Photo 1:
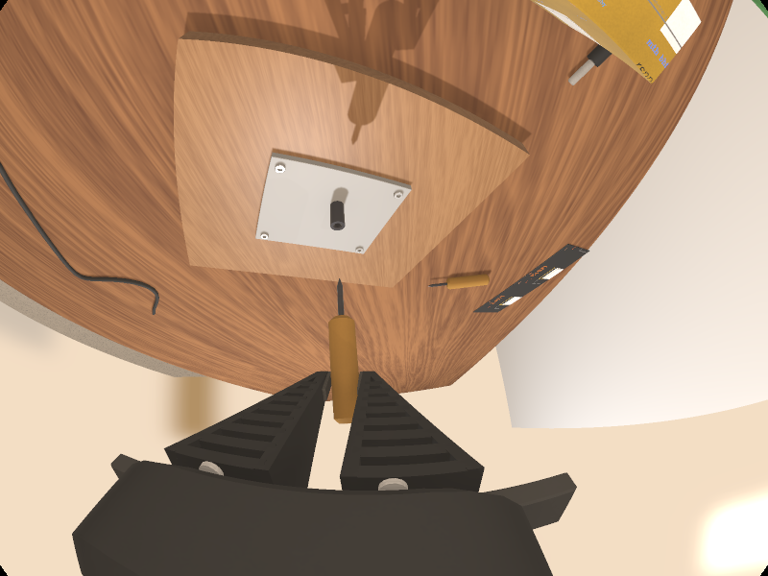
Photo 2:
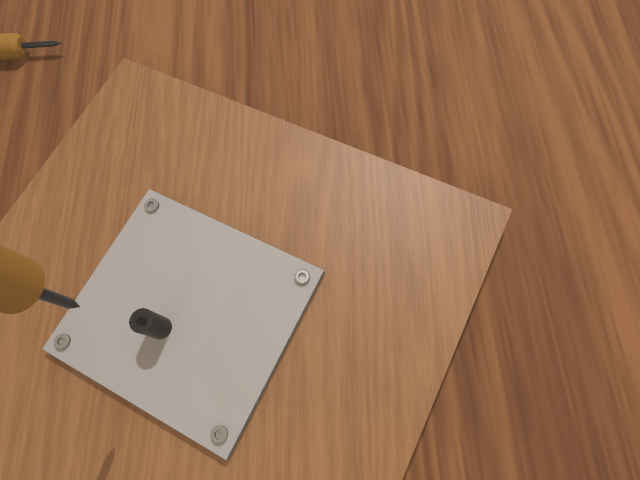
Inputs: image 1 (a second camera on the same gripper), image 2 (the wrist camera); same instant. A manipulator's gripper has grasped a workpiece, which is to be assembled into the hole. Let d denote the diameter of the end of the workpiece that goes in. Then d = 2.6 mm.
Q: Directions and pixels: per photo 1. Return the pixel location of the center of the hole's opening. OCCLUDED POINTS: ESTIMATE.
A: (337, 226)
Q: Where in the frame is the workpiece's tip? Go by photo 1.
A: (339, 278)
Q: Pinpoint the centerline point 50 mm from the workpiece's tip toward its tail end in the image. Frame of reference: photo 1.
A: (345, 389)
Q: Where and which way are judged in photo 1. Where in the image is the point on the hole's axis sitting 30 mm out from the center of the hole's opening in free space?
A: (340, 276)
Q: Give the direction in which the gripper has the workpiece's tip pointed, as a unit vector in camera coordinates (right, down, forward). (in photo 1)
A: [-0.11, -0.89, 0.44]
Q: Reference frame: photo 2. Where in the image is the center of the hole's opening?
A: (141, 320)
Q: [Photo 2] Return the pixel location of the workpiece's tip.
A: (79, 306)
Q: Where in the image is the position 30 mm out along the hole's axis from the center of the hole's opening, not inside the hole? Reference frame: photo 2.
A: (86, 299)
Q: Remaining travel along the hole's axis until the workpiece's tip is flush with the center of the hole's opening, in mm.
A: 32.4 mm
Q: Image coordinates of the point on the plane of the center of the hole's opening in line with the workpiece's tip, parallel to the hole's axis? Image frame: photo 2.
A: (140, 328)
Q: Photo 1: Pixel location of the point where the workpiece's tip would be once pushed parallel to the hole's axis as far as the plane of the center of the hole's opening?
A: (336, 223)
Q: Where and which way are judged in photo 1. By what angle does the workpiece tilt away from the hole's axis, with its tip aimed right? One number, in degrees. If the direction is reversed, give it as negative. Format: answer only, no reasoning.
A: +1
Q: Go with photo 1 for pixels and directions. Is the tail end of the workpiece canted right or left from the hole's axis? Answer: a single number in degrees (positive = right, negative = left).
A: -1
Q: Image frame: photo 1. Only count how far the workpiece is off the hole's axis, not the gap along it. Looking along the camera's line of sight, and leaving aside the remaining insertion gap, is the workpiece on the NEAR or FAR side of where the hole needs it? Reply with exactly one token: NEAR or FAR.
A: NEAR
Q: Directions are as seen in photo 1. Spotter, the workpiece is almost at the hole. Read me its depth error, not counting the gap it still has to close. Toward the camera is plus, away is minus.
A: +2.3 mm
